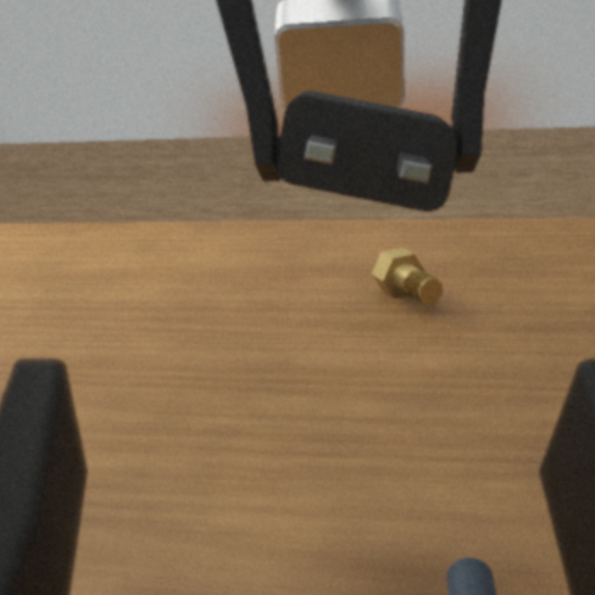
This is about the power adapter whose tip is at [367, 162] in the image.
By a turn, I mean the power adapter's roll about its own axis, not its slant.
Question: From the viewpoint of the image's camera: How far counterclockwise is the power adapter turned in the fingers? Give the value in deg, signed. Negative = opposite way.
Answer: -14

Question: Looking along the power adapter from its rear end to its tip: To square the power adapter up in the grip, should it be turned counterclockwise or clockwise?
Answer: Clockwise

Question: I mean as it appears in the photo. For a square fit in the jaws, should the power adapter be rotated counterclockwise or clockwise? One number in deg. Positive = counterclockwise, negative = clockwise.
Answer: 14
